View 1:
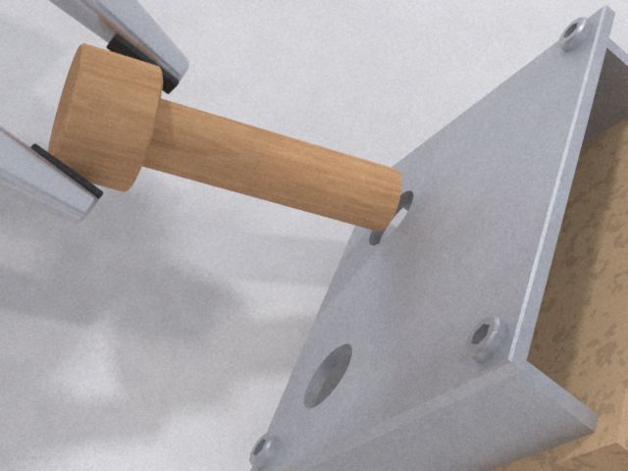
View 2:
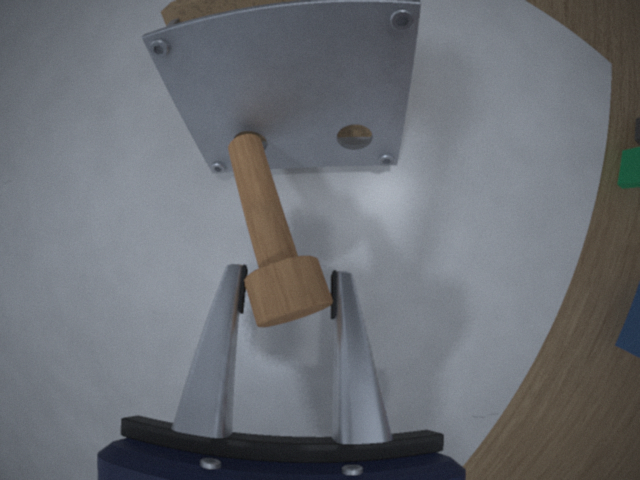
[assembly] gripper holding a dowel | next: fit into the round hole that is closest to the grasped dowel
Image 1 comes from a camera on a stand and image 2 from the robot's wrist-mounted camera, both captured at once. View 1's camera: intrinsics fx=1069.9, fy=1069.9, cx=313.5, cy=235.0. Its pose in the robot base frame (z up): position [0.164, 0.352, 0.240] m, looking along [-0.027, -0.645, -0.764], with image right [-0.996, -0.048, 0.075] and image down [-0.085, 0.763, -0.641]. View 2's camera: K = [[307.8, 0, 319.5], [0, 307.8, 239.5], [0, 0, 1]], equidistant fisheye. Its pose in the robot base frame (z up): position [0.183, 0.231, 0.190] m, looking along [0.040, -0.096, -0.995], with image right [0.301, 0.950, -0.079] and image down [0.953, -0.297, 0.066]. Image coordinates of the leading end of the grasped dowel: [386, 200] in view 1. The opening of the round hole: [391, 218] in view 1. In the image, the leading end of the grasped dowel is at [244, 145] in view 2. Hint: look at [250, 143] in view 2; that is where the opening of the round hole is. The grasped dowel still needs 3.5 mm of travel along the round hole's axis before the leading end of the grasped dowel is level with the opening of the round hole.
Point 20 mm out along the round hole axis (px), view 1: [316, 160]
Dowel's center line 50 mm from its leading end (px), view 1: [153, 133]
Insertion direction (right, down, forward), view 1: [0.78, 0.58, 0.25]
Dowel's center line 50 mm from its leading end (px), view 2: [279, 264]
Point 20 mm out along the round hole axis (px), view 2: [241, 182]
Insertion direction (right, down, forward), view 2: [0.02, -0.89, 0.45]
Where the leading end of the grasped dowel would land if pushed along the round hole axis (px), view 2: [246, 139]
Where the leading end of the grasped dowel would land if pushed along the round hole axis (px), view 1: [399, 210]
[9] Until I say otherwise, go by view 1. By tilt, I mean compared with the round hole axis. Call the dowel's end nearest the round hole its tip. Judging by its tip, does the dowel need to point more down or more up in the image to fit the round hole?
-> down
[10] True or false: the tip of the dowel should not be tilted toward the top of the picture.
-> True
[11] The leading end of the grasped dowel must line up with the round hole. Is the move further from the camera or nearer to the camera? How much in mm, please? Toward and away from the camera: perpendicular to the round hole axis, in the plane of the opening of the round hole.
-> Further, 1.0 mm
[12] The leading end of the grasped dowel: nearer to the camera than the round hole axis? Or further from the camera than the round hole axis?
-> Nearer
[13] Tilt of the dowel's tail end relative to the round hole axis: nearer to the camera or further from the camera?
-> Nearer
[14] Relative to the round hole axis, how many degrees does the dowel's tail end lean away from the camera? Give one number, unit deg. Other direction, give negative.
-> -8
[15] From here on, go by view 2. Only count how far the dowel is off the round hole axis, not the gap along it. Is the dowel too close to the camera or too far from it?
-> Too close
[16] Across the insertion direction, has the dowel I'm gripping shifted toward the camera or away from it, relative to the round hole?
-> It has shifted toward the camera.
